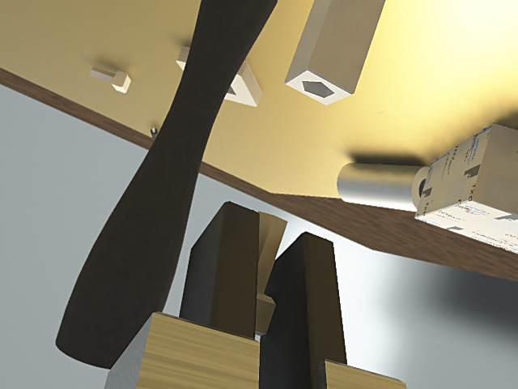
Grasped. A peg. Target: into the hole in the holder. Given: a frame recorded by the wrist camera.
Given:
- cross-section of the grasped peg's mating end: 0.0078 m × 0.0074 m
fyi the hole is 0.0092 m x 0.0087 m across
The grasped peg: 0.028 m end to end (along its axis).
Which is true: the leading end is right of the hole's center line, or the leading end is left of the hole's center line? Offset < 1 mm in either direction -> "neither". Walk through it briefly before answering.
Leading end at (272, 216), hole at (317, 89)
Gap along the axis ≈ 35.5 mm
Pushed straight in, it lands at (317, 89)
Its miss has a component of 0.5 px right
Scale that way ≈ 3.81 px/mm
Offset = 0.5 / 3.81 = 0.1 mm
Answer: neither
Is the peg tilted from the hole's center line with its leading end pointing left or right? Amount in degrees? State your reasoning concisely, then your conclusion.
Leading end at (272, 216)
10 mm back along its center line: (259, 254)
If it were straight, that would be at (259, 254)
The difference has a component of 0.4 px right
At about 4.04 px/mm, that's 0.4 / 4.04 = 0.1 mm
Its back end leans asin(0.1 / 10) = 1° that way, so its leading end points left
Answer: Left, 1°
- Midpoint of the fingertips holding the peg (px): (261, 241)
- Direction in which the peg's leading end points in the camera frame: [0.33, -0.93, 0.14]
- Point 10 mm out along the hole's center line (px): (305, 123)
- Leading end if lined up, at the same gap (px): (272, 216)
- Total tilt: 1°
